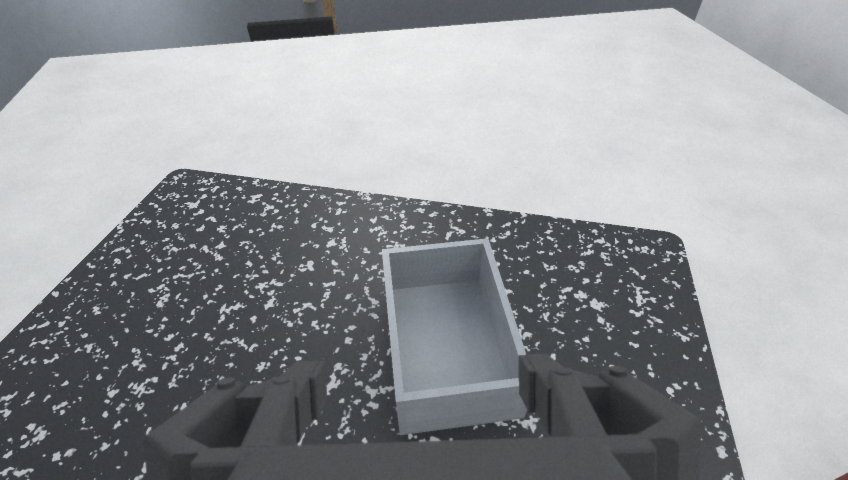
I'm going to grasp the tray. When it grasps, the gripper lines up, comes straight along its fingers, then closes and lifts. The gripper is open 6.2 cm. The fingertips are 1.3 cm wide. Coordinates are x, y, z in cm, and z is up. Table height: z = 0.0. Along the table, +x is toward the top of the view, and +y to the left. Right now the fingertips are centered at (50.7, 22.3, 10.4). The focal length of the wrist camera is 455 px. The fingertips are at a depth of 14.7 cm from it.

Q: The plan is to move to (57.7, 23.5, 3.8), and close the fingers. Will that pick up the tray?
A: Yes

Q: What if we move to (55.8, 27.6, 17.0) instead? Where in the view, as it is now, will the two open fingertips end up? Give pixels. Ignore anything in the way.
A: (141, 115) and (348, 110)

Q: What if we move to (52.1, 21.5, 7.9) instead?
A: (363, 376) and (523, 371)

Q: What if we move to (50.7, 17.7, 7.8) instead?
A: (465, 414) and (635, 408)

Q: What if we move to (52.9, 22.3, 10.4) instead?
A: (336, 322) and (509, 317)

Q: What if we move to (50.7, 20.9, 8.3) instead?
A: (377, 408) and (551, 403)

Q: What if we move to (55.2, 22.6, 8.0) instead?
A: (346, 308) and (490, 304)

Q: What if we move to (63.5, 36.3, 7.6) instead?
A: (122, 194) and (231, 192)

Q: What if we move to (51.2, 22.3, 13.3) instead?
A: (313, 313) and (529, 306)
